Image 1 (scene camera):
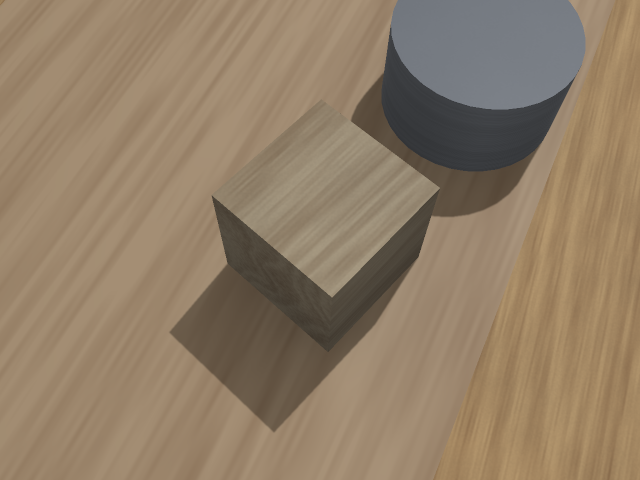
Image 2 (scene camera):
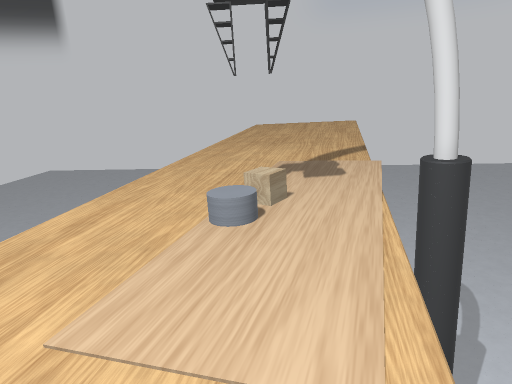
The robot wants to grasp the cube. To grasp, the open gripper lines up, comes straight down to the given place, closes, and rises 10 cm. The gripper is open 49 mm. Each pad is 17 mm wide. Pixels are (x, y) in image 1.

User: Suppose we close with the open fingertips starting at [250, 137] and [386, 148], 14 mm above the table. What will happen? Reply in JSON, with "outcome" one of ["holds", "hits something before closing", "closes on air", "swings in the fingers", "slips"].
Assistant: {"outcome": "hits something before closing"}
